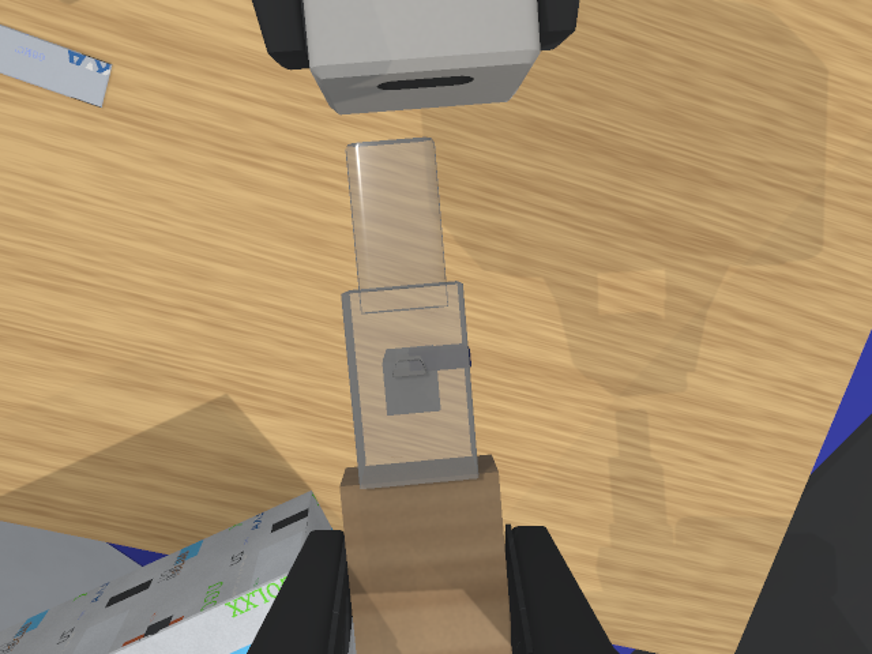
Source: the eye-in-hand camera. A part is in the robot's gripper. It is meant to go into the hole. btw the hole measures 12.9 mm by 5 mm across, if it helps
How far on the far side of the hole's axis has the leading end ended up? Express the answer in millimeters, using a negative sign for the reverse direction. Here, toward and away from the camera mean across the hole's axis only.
-2.0
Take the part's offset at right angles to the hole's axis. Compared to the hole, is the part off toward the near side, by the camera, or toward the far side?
Toward the near side, 2.0 mm.
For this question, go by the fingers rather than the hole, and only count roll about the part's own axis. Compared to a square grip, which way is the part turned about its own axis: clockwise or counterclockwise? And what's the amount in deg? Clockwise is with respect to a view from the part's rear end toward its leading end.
clockwise, 0.9°
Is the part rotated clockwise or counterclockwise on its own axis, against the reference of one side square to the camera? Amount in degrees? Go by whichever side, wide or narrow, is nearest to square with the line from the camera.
counterclockwise, 1.0°
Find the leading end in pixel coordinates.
[389, 142]
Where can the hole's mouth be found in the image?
[425, 83]
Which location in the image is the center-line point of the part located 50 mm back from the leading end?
[423, 514]
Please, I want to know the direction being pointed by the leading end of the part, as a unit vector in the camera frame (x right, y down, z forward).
[-0.09, -0.99, -0.09]
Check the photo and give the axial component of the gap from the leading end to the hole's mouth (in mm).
7.5 mm
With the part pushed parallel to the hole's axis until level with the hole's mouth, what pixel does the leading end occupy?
[384, 82]
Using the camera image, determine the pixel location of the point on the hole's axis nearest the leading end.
[430, 141]
